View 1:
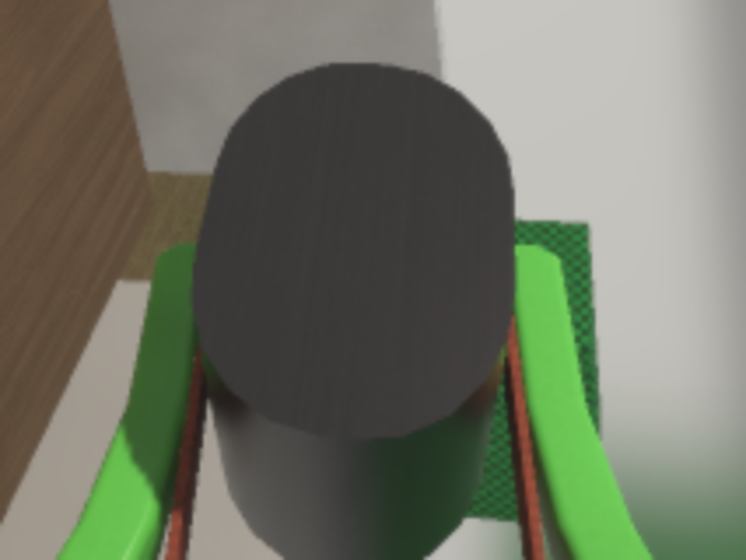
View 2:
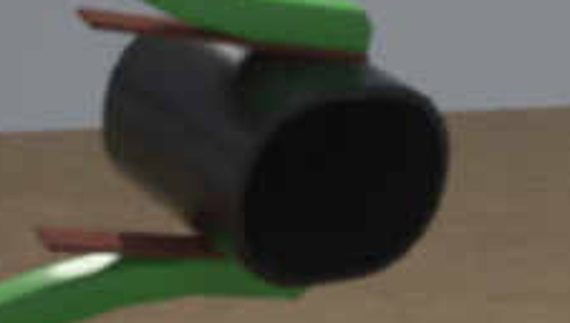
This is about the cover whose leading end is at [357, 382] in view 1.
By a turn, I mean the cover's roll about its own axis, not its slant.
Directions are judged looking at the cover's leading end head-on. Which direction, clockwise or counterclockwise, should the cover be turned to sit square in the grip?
clockwise

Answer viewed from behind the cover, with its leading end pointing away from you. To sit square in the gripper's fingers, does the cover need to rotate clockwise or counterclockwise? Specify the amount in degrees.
counterclockwise, 5.7°

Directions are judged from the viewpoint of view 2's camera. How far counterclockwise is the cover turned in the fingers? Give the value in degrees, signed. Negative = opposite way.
5.7
